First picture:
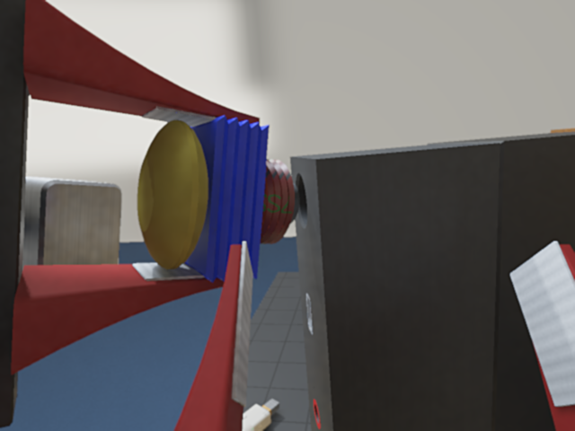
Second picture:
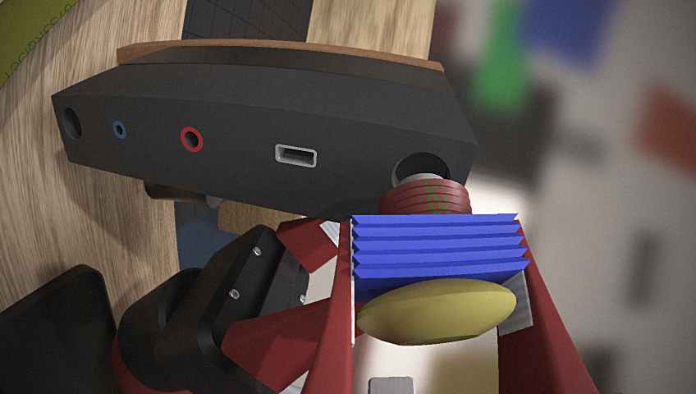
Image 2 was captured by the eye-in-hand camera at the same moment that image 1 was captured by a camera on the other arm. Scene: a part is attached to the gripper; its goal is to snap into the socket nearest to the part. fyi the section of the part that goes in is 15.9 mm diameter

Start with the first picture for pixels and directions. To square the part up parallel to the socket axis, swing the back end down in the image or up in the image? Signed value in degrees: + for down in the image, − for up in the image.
8
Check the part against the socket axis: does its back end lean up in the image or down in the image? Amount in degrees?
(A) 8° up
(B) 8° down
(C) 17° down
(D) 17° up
A
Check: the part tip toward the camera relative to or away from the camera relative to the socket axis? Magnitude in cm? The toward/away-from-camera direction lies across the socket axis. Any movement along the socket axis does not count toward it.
Toward, 0.01 cm
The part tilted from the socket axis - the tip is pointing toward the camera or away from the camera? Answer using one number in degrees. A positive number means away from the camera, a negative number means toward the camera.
25
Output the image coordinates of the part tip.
(286, 202)
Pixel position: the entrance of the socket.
(301, 200)
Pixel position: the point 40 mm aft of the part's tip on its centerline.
(164, 194)
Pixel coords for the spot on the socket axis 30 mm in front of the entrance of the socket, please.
(210, 210)
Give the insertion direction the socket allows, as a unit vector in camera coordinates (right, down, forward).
[0.98, -0.11, 0.15]
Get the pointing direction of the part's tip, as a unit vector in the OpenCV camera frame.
[0.84, 0.04, 0.55]
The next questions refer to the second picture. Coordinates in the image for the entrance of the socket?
(421, 178)
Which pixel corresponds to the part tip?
(420, 187)
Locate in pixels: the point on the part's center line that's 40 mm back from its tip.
(437, 321)
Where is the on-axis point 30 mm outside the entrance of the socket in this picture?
(423, 243)
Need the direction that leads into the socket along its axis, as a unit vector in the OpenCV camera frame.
[0.18, -0.56, 0.81]
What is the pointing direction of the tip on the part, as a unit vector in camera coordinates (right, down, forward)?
[0.00, -0.85, 0.52]
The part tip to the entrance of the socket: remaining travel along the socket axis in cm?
0.50 cm
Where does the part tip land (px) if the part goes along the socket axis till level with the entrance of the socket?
(420, 179)
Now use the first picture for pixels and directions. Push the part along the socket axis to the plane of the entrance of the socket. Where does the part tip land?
(301, 201)
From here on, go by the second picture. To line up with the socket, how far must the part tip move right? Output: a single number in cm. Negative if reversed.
0.02
